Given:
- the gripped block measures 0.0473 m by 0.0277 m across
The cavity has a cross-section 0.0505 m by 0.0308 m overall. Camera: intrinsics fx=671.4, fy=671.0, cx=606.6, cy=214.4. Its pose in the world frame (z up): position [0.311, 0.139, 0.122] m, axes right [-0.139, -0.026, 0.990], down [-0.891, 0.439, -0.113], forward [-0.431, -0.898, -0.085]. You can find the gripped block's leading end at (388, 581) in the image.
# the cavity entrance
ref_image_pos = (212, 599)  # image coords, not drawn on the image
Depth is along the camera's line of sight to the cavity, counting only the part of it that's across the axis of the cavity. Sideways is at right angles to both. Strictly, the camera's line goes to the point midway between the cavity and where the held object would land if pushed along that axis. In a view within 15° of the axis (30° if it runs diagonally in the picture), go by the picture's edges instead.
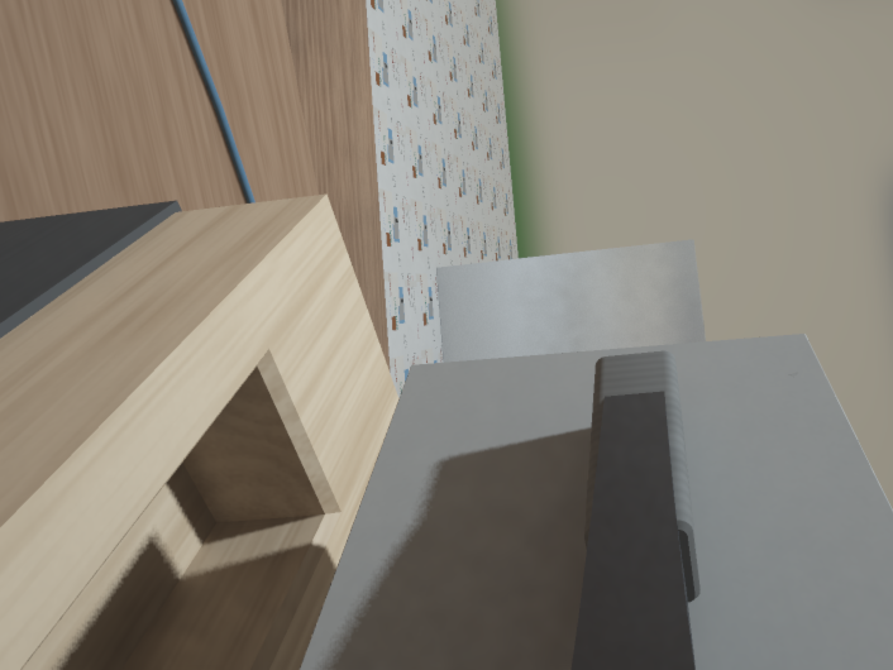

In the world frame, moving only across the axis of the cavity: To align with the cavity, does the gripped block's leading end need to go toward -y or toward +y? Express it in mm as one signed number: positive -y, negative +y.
-1
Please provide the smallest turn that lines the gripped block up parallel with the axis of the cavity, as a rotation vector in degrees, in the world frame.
[-3, 4, 0]
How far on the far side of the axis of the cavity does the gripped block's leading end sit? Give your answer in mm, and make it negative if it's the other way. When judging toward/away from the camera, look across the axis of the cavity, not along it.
1
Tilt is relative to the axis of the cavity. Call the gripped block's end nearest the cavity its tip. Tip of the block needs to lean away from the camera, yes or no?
Yes
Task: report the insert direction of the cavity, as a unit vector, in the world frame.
[0.00, 0.00, -1.00]
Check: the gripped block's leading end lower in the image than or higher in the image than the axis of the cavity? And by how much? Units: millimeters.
higher, 1 mm
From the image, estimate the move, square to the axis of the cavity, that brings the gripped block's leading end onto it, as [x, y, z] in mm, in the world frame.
[0.7, 1.2, 0.0]
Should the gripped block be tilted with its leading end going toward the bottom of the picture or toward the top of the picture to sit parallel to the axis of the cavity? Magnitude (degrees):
0 deg
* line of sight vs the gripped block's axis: 71 deg
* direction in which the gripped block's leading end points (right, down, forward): [-1.00, 0.08, 0.01]
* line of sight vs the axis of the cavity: 56 deg
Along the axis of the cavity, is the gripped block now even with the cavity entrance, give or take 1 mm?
no
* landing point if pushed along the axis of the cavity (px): (220, 593)
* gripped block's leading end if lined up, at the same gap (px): (382, 587)
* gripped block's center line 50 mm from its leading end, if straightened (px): (809, 552)
